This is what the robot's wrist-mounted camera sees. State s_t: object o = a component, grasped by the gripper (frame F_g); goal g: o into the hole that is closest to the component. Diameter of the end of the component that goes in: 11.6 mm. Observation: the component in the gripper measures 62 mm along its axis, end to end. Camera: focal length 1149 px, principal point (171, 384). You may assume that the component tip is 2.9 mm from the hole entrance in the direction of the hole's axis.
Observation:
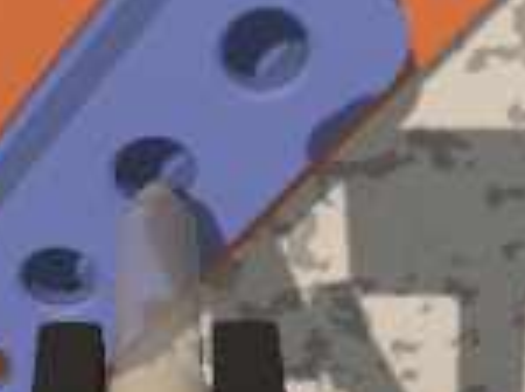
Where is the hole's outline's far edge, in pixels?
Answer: (155, 211)
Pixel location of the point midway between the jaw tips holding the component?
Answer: (158, 363)
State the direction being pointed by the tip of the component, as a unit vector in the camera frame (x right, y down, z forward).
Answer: [-0.02, -0.68, 0.73]
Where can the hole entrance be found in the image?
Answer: (154, 177)
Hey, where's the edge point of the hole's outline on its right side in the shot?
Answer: (194, 177)
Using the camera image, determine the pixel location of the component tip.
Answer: (156, 188)
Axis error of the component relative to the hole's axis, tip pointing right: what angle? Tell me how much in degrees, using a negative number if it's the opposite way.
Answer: 0
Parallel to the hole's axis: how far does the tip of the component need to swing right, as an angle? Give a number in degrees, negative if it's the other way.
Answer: 0
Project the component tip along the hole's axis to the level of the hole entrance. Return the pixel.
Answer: (156, 177)
